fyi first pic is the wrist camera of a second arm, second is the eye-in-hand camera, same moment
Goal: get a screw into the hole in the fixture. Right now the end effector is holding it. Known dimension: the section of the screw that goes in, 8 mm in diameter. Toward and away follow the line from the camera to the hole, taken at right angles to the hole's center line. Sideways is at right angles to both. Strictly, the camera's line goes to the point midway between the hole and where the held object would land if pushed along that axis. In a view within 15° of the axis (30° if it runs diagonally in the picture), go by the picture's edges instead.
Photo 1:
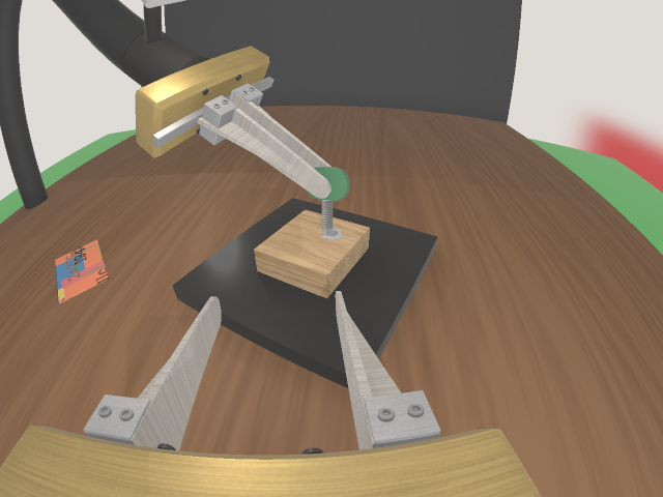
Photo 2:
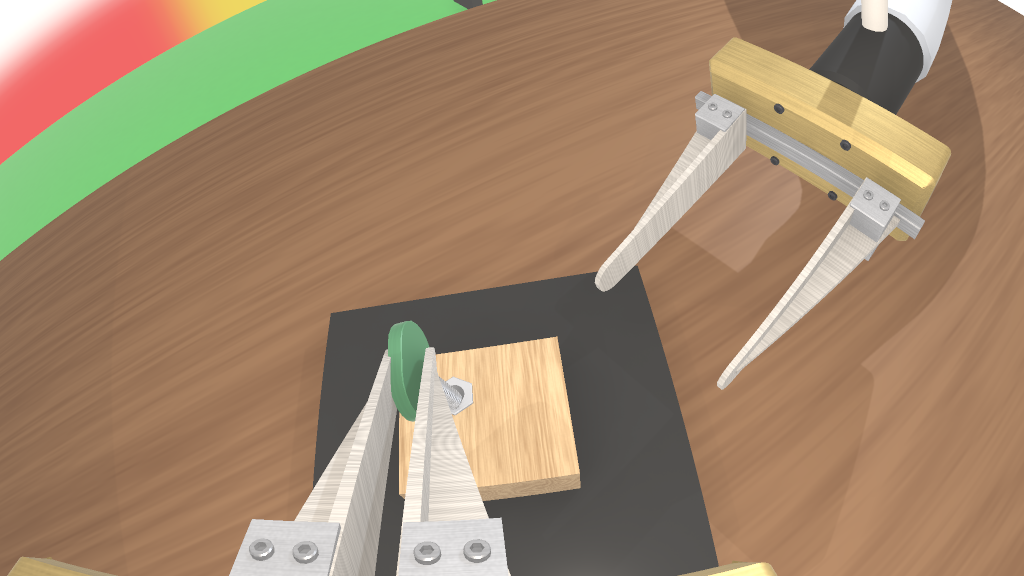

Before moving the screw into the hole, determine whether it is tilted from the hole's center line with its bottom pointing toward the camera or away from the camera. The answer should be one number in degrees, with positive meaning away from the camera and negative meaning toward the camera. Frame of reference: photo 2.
2

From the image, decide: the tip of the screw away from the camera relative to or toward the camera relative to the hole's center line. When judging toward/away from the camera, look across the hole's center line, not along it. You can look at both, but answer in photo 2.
toward

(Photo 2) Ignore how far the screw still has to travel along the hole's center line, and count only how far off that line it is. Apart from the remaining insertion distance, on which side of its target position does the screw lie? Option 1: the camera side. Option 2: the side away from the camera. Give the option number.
1
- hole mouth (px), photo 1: x=332, y=232
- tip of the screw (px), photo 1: x=327, y=228
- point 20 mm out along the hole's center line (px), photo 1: x=332, y=207
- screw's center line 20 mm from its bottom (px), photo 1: x=327, y=201
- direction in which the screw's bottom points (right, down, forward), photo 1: [0.00, 0.92, 0.39]
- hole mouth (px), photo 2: x=453, y=394
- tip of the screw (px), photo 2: x=452, y=400
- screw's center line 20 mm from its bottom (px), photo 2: x=429, y=383
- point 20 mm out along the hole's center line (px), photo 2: x=440, y=369
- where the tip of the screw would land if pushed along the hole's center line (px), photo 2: x=454, y=403
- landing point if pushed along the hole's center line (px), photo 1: x=327, y=231

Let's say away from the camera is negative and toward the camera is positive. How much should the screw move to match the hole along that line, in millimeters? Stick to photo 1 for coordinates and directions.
+2 mm

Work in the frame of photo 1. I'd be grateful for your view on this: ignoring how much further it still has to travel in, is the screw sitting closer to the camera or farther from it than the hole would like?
farther
